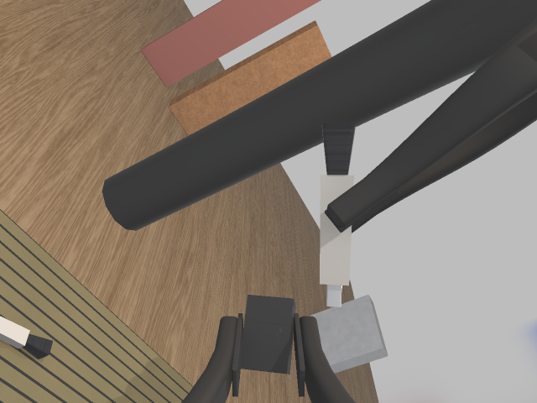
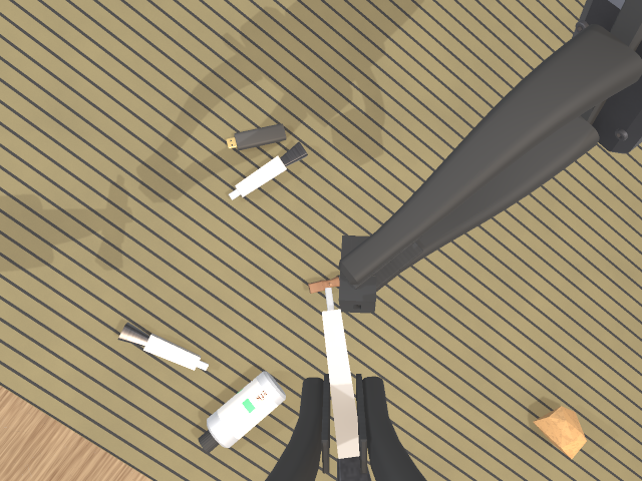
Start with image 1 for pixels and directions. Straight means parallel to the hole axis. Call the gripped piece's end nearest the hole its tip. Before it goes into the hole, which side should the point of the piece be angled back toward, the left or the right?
It should be angled back toward the left.
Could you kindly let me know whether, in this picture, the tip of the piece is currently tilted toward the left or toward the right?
The tip is tilted toward the right.
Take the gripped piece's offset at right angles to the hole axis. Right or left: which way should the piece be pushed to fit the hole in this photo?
It should be pushed to the left.
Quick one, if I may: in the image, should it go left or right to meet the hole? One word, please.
left
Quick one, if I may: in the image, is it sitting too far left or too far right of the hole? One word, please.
right
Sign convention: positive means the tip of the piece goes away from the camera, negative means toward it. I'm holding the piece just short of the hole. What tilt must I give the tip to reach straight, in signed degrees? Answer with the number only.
-11
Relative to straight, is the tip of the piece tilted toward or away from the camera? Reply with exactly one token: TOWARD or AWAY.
AWAY
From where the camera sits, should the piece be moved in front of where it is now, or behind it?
in front
